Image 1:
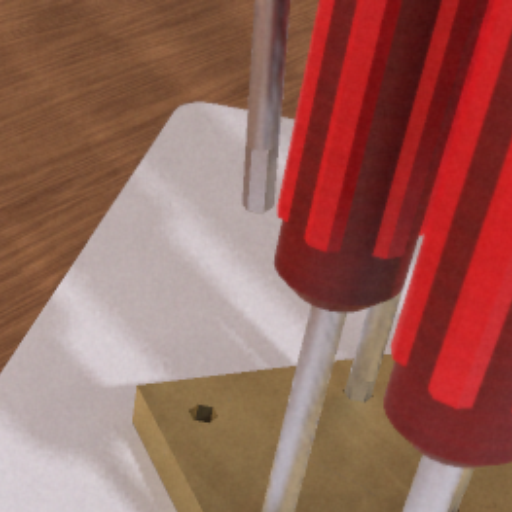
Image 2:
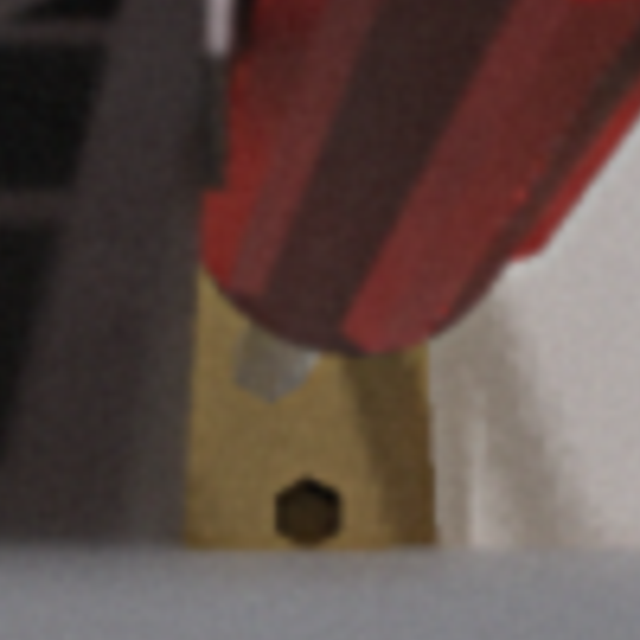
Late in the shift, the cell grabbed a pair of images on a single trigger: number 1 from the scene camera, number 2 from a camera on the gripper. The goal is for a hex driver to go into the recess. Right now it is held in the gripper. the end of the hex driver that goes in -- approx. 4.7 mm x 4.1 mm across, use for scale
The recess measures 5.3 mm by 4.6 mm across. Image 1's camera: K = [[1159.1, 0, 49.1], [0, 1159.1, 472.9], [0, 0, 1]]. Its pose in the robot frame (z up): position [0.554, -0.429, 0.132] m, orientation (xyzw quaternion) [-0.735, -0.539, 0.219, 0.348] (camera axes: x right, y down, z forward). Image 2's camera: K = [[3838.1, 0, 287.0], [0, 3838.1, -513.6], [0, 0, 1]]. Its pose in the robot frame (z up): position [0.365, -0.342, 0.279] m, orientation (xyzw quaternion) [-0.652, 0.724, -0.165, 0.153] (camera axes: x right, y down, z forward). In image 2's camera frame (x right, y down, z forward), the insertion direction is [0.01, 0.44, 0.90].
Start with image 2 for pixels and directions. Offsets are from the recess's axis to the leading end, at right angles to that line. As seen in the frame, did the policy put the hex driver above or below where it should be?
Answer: Above

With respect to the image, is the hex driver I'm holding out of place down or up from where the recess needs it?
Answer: up

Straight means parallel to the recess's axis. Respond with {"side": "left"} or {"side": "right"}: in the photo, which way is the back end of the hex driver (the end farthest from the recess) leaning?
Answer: {"side": "right"}

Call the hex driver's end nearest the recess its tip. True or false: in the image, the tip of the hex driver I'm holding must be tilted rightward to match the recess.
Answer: True

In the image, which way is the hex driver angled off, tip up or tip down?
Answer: Tip up

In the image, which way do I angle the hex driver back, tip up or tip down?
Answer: Tip down
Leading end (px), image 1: (257, 207)
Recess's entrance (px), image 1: (203, 413)
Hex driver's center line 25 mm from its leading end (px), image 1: (269, 38)
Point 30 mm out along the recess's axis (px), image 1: (230, 262)
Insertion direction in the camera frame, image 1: [-0.05, 0.75, 0.66]
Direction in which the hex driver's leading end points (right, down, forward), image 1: [0.05, 0.78, 0.63]
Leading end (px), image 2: (268, 365)
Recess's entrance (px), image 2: (308, 512)
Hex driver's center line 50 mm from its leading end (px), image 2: (347, 193)
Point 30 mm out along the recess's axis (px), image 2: (307, 418)
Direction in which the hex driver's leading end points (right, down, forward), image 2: [-0.08, 0.38, 0.92]
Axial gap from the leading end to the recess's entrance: 0.0399 m
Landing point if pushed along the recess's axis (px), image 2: (275, 497)
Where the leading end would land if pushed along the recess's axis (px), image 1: (218, 415)
